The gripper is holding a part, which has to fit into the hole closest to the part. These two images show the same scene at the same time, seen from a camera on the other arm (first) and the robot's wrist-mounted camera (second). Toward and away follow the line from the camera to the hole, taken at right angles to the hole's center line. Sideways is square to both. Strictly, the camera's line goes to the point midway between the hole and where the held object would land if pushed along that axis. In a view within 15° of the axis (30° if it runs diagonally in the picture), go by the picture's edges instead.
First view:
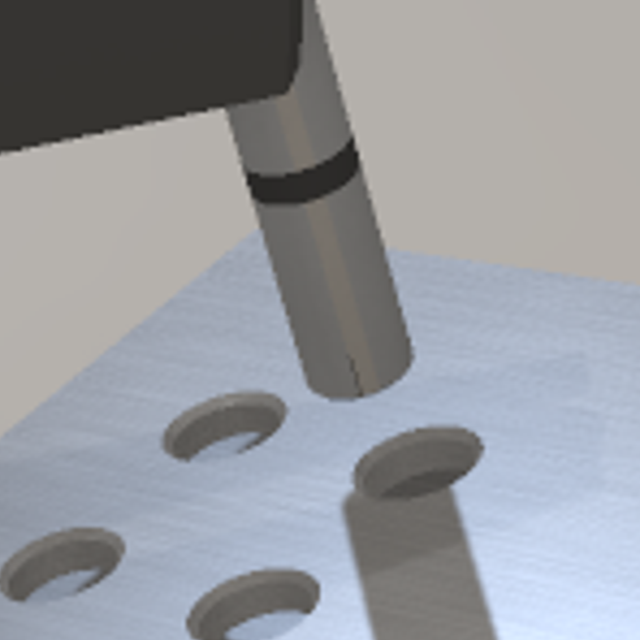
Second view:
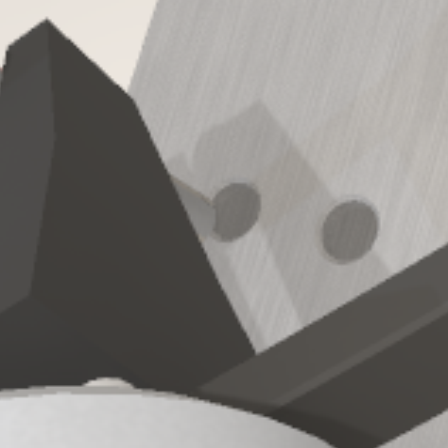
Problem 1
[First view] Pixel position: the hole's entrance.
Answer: [417, 462]
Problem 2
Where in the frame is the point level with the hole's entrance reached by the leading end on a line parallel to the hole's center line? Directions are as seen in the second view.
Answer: [216, 235]
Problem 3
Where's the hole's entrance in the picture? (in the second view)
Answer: [231, 209]
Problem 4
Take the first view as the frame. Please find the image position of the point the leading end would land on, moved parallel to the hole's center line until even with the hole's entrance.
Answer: [383, 446]
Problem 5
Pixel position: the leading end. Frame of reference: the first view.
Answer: [361, 372]
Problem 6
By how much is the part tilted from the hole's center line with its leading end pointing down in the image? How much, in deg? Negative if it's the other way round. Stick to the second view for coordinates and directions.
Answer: 1
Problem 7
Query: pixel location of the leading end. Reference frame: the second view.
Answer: [192, 222]
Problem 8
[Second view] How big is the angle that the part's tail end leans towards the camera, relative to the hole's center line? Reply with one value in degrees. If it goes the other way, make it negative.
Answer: 0
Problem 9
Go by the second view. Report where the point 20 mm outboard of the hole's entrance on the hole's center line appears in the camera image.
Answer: [150, 163]
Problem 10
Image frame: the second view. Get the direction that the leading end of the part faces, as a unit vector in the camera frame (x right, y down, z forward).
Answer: [0.58, 0.36, 0.73]
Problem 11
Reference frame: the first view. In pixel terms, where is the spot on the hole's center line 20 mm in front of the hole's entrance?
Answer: [347, 222]
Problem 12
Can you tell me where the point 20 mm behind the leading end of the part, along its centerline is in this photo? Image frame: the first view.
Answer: [291, 130]
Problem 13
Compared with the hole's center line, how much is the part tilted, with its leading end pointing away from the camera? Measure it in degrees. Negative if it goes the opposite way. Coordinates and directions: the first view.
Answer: 1
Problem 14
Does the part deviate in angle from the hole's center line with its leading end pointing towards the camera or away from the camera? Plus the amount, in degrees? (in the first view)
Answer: Away, 1°
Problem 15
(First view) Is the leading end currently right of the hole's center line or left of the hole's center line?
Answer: Left
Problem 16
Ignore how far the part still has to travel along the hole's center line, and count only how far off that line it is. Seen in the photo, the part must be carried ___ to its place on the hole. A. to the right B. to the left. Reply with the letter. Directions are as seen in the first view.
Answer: A
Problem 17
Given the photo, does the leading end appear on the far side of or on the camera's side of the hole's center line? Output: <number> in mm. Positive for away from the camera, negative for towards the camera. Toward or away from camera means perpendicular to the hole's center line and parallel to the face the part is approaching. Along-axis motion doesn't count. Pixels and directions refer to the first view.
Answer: 3.7
